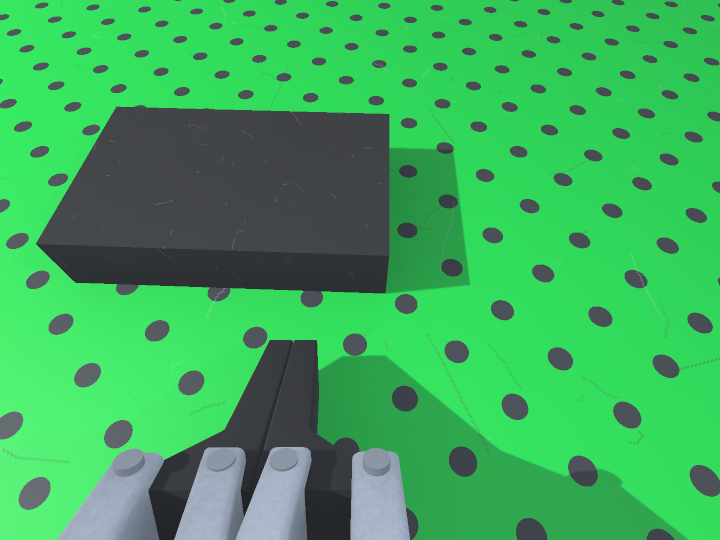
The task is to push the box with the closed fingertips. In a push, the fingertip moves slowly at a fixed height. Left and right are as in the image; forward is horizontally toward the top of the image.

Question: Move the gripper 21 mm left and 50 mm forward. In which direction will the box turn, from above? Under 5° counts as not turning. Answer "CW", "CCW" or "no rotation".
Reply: no rotation
